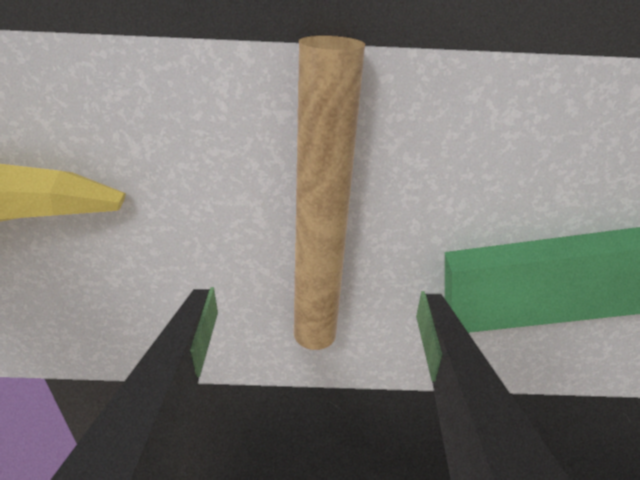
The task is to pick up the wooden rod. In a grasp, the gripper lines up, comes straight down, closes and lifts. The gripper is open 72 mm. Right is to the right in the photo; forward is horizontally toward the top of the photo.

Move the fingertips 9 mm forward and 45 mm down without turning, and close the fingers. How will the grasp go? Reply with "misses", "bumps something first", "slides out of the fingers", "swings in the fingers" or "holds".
holds

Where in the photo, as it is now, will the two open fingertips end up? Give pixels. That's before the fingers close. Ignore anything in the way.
(235, 212) and (402, 215)

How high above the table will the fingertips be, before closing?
12 mm

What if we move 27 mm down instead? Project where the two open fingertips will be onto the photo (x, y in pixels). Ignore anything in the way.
(230, 254) and (406, 257)

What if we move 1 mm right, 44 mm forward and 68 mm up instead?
(104, 380) and (524, 388)

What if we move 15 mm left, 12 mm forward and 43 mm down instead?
(198, 208) and (369, 212)

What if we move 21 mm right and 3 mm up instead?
(273, 306) and (478, 310)

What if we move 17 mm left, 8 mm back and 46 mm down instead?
(203, 242) and (361, 245)

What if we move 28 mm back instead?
(226, 352) and (409, 355)

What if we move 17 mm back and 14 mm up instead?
(214, 362) and (419, 366)
